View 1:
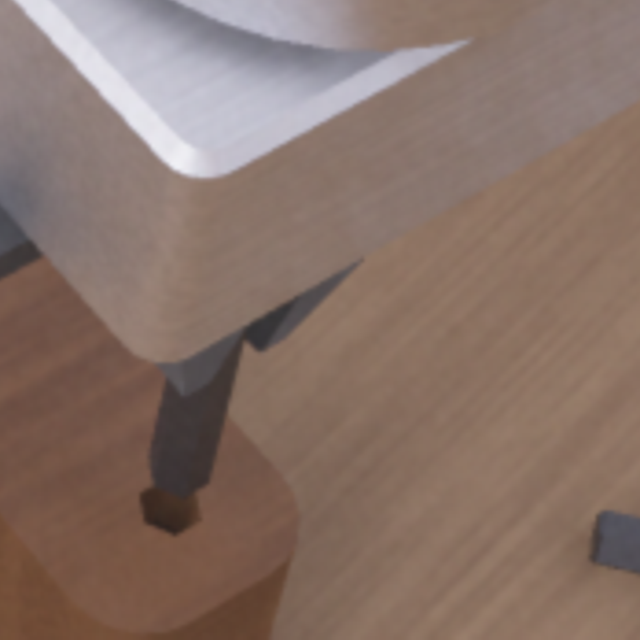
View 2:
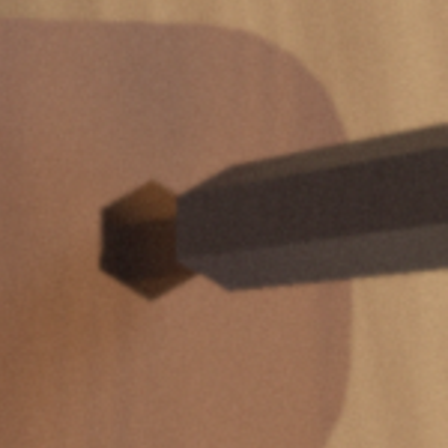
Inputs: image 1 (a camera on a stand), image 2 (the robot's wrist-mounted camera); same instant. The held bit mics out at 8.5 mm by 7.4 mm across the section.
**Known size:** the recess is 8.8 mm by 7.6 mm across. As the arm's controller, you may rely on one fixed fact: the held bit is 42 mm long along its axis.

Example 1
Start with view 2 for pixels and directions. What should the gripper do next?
It's lined up and straight, so slide it straight in.
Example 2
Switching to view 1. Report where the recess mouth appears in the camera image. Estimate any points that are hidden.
[170, 507]
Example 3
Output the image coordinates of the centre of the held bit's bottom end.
[178, 472]
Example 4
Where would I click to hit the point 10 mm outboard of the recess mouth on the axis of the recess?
[180, 464]
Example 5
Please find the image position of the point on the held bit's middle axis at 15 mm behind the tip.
[193, 406]
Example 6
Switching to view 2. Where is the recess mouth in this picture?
[151, 240]
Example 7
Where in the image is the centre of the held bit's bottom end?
[225, 229]
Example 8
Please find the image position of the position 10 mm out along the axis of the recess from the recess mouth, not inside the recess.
[246, 226]
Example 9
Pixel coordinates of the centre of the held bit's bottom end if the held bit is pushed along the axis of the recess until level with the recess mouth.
[151, 240]
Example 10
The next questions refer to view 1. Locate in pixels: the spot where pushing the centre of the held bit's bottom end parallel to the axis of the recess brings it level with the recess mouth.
[170, 506]
